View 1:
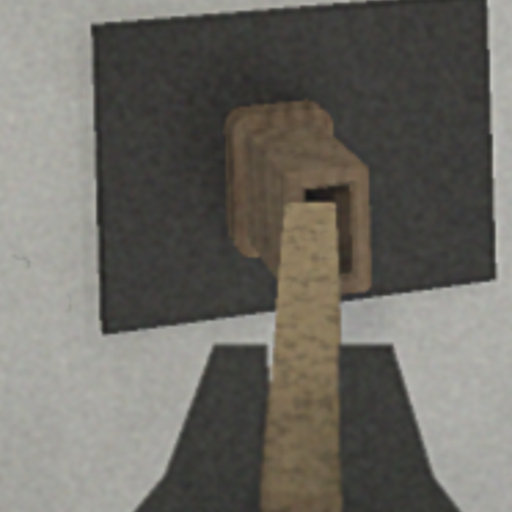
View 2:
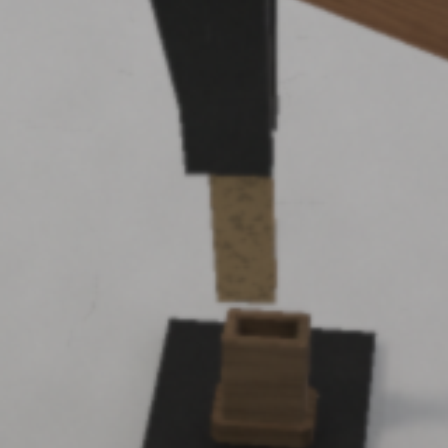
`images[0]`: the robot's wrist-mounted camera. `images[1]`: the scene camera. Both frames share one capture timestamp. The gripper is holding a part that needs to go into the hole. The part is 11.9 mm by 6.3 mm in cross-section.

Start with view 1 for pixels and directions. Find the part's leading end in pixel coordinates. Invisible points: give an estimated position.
(312, 249)
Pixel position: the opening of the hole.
(330, 233)
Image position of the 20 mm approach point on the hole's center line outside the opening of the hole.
(384, 294)
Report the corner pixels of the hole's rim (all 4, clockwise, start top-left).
(305, 191), (351, 185), (354, 274), (308, 281)
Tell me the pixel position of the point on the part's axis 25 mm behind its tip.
(310, 340)
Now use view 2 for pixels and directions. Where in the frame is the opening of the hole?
(266, 325)
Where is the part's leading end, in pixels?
(247, 290)
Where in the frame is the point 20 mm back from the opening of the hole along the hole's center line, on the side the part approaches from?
(268, 245)
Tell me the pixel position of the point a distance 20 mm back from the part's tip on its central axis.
(244, 230)
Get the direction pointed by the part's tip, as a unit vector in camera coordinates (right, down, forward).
[0.03, 0.58, 0.81]
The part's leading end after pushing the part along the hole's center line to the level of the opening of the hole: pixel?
(246, 343)
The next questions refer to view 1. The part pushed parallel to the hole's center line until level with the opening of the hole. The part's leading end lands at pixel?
(281, 212)
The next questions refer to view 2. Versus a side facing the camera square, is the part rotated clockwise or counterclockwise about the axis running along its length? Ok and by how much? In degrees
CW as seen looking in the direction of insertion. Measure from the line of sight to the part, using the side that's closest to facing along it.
6° clockwise
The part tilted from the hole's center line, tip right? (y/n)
Yes
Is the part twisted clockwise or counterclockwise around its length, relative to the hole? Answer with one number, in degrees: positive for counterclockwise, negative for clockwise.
1
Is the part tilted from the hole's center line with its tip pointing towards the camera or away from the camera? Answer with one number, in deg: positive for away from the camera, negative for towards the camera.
19
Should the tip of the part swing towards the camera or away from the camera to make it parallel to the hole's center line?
Towards
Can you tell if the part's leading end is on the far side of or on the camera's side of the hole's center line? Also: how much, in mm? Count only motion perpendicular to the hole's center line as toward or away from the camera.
6.6 mm to the camera's side
